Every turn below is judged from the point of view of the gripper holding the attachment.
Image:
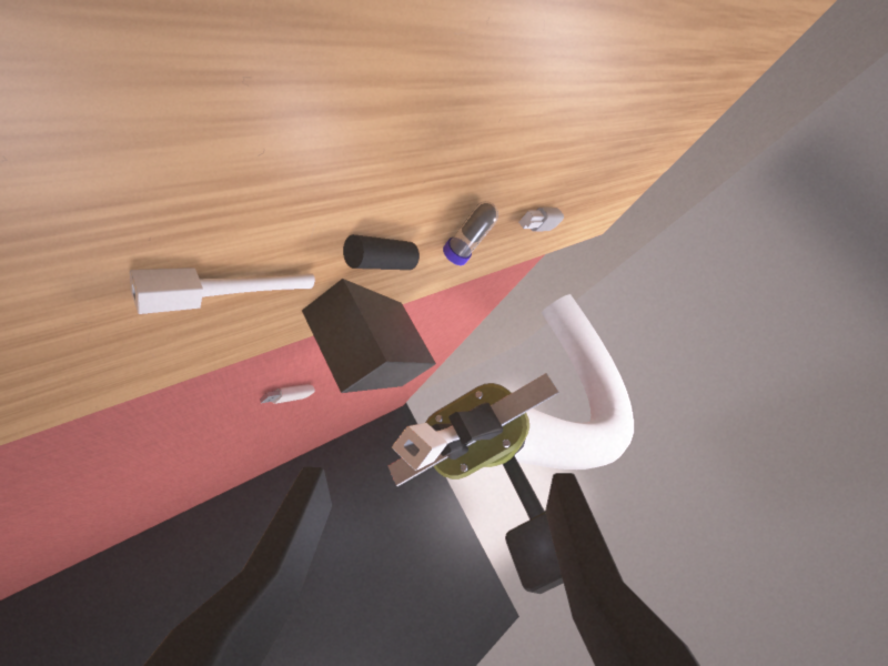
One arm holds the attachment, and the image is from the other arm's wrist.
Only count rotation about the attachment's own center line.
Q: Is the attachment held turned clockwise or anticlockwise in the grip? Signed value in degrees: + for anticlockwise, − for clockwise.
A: -22

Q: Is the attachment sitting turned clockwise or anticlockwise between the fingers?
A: clockwise
